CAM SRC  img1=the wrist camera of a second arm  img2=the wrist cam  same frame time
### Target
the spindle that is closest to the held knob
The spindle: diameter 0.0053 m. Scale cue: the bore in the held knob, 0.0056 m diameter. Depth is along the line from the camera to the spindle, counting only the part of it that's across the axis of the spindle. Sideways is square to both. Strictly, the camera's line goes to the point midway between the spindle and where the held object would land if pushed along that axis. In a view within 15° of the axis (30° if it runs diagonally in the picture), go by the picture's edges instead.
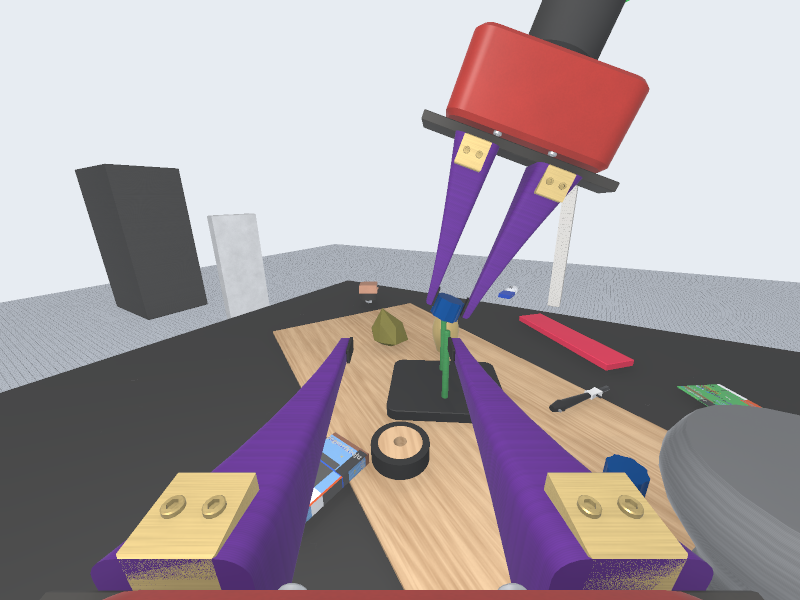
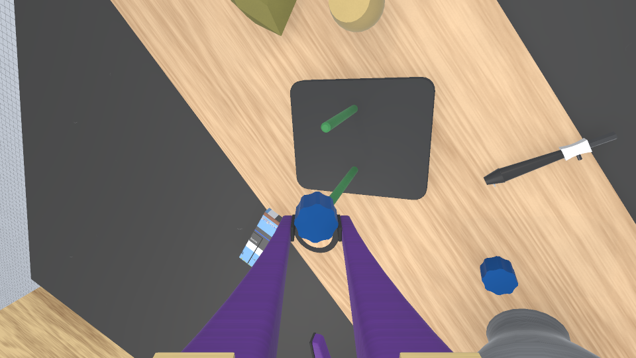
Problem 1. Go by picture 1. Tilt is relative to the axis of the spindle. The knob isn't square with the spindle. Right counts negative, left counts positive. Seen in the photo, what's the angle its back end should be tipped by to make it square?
21°
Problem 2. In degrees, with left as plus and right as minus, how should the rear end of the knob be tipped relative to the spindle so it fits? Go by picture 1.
+21°
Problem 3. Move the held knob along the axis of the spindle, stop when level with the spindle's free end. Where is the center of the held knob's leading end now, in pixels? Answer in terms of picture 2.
[322, 201]
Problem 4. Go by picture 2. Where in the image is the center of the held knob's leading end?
[316, 209]
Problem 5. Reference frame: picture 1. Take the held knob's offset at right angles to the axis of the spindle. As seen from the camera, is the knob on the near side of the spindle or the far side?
far
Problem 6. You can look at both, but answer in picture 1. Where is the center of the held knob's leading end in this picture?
[443, 316]
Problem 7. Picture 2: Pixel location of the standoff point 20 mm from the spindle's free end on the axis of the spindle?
[315, 221]
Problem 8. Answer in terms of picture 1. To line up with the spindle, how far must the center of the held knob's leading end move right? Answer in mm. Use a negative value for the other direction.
3
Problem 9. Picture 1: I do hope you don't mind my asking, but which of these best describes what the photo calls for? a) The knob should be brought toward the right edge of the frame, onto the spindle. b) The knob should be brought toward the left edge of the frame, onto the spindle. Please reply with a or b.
a
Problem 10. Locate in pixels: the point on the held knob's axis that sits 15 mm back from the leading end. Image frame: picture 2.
[316, 223]
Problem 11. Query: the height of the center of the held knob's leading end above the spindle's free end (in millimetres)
11 mm
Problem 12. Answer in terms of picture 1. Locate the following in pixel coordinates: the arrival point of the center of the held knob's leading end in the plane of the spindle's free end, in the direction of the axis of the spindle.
[442, 329]
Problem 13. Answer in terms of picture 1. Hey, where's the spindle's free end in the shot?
[447, 330]
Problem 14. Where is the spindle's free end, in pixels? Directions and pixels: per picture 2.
[328, 205]
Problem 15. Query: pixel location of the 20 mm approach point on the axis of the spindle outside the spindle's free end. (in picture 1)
[447, 306]
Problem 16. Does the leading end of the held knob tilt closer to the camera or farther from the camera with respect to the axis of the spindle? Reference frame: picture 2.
Farther
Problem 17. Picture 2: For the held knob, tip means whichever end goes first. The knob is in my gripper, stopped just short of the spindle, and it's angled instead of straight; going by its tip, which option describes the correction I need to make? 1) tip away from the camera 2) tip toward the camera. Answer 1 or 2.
2
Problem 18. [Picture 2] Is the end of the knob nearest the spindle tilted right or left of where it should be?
left
